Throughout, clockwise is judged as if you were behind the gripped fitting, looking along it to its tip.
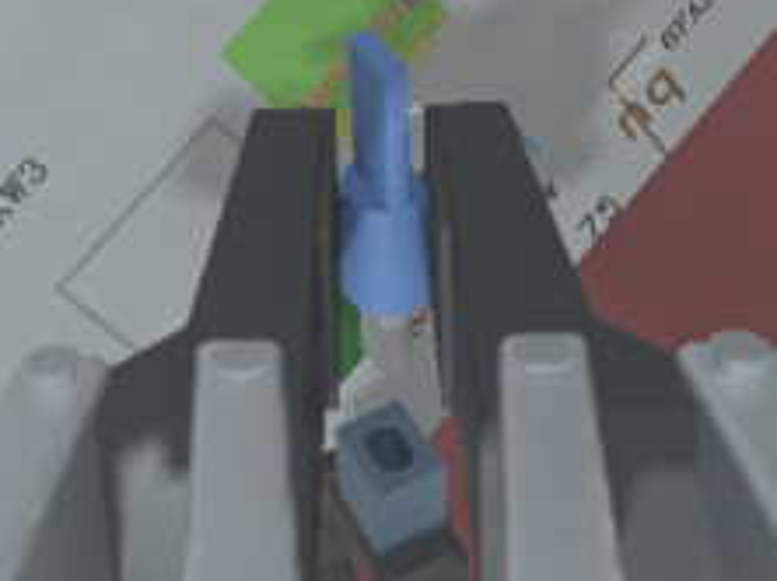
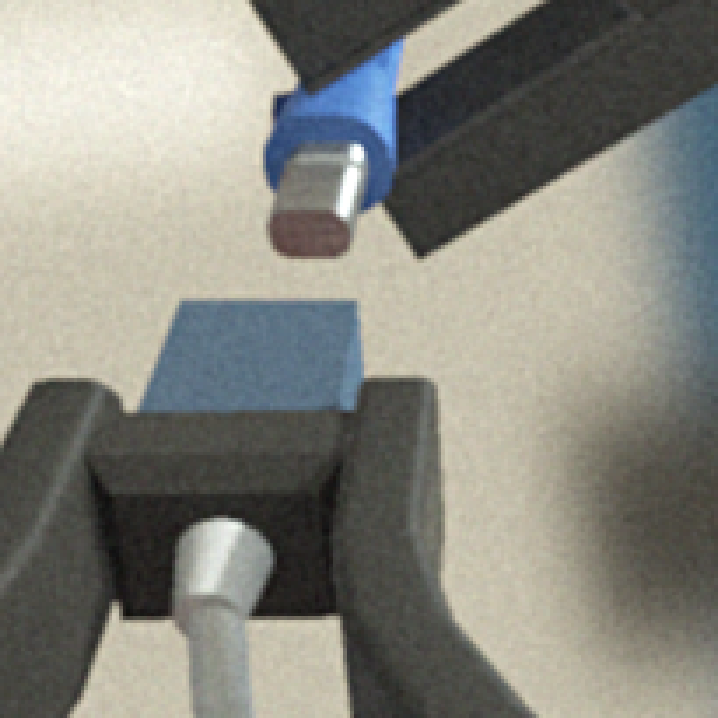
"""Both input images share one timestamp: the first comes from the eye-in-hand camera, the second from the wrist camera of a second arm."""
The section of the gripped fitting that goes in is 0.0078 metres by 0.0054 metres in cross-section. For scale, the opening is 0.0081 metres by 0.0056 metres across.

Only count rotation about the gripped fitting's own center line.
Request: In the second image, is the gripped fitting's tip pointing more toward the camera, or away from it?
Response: Toward
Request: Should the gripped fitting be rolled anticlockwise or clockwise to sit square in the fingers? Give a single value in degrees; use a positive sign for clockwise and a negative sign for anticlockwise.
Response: 28
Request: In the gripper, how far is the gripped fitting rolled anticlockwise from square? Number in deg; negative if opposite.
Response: 28
